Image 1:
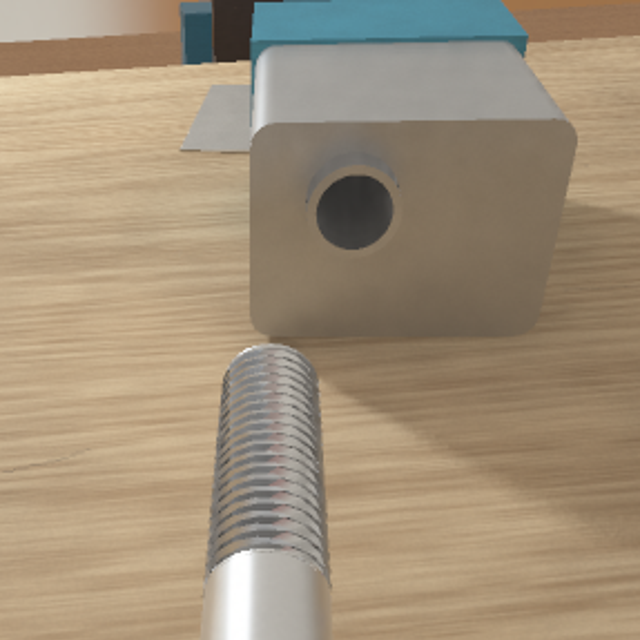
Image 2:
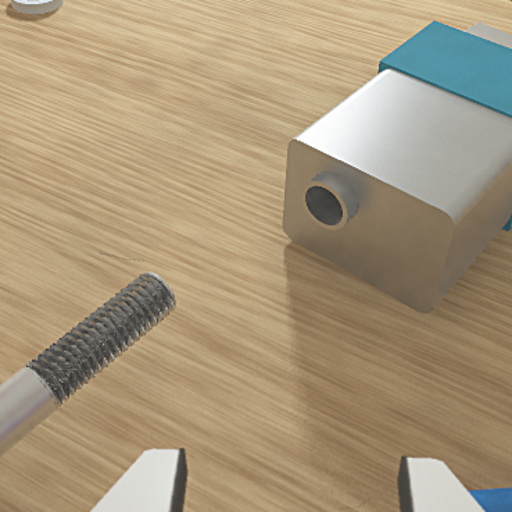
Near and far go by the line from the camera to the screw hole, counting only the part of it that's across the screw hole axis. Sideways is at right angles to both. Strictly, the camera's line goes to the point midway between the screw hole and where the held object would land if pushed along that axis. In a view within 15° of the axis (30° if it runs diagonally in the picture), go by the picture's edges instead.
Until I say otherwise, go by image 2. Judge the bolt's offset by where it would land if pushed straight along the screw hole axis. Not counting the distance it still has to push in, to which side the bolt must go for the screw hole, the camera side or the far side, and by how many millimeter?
To the camera side, 10.8 mm.

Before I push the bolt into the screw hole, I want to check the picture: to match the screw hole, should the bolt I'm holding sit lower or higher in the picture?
lower

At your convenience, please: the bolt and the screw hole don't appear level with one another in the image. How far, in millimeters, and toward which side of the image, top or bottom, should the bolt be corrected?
Toward the bottom, 13.7 mm

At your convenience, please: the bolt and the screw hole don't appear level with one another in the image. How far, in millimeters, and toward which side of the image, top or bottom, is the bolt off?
Toward the top, 13.7 mm
